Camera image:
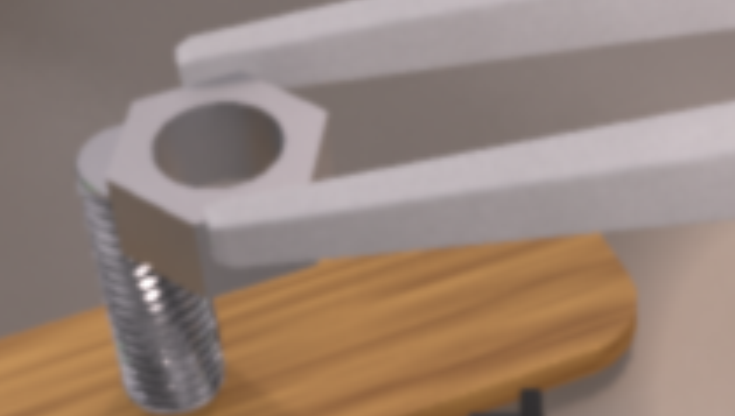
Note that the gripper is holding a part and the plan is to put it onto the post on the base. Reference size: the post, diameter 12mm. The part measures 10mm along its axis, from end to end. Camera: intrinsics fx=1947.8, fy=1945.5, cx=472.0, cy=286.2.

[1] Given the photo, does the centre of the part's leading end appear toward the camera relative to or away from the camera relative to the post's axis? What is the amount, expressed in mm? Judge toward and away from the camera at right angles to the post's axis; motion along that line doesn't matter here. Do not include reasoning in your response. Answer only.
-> 12.3 mm toward

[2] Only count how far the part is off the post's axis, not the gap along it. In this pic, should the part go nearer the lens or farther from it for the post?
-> Farther

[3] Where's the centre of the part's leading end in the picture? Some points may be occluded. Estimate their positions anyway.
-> (230, 222)

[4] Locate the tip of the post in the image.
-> (130, 157)

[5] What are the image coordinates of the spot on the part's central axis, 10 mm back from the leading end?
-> (218, 146)

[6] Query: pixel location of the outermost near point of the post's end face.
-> (136, 194)

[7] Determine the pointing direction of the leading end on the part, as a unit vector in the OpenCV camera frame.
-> [0.03, 0.70, 0.71]

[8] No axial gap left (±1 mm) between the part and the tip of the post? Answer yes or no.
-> yes

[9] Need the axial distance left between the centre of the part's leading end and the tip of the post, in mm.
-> 0.2

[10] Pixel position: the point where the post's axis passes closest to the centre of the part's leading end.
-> (130, 156)

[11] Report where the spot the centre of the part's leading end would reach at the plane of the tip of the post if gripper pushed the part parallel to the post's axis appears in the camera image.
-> (230, 223)

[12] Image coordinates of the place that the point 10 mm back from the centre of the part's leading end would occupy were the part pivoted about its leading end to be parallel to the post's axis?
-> (218, 146)

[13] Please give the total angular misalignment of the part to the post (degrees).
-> 0.1

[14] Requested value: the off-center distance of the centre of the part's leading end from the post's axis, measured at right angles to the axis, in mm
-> 15.1
